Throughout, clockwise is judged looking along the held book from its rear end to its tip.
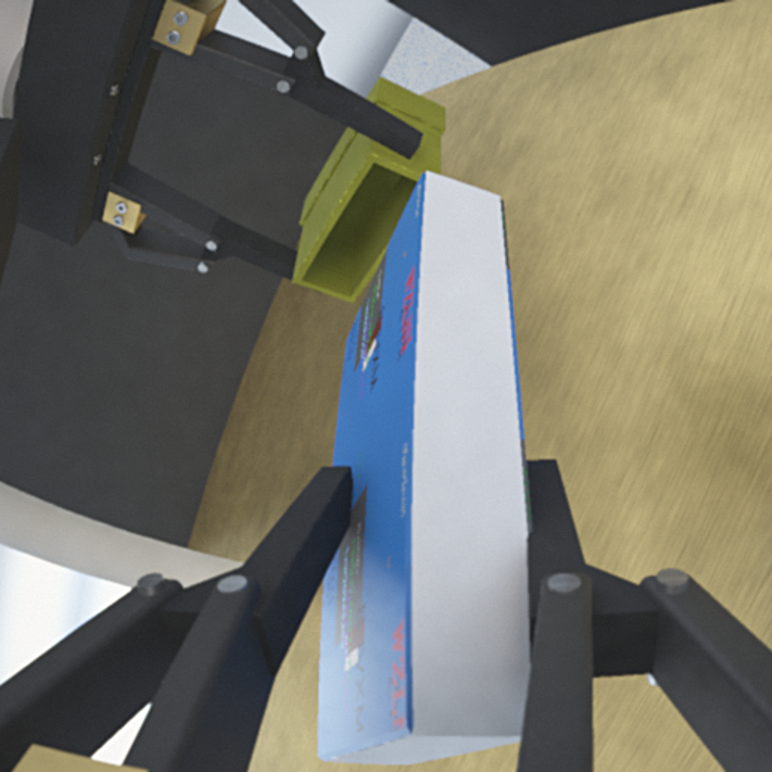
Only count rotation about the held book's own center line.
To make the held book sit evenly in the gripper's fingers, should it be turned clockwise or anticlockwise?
Anticlockwise

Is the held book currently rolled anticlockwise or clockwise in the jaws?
Clockwise
